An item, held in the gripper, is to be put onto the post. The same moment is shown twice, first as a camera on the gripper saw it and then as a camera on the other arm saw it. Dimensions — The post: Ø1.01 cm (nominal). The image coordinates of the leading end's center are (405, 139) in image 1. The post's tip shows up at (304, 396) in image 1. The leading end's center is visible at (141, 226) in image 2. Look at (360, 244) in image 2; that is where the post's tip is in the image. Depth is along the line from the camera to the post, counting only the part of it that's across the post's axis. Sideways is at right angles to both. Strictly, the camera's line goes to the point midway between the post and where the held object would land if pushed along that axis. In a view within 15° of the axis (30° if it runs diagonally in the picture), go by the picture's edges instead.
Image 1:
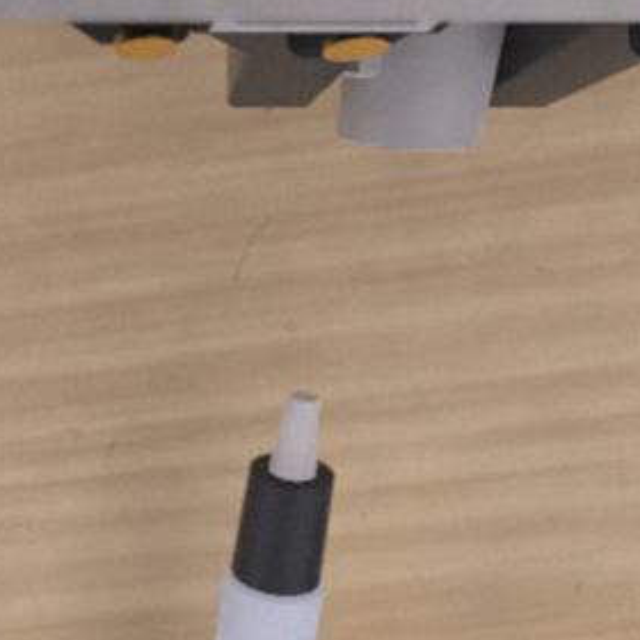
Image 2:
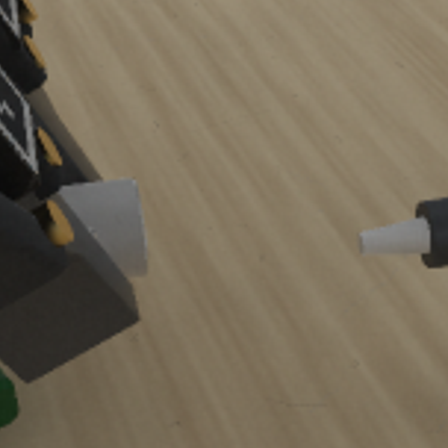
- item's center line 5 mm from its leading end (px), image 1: (415, 82)
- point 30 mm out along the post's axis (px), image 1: (351, 106)
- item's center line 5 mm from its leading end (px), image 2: (102, 232)
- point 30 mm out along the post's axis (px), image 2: (131, 276)
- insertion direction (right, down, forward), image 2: [0.96, -0.15, 0.22]
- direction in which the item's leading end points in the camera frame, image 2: [0.96, -0.15, 0.22]
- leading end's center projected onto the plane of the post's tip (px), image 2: (353, 198)
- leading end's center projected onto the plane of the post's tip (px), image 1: (353, 415)
